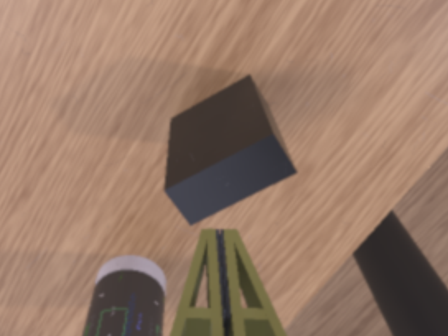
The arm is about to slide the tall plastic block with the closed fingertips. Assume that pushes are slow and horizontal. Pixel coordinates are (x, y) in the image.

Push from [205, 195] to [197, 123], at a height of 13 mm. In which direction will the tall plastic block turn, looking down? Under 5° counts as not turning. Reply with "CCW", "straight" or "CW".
CW
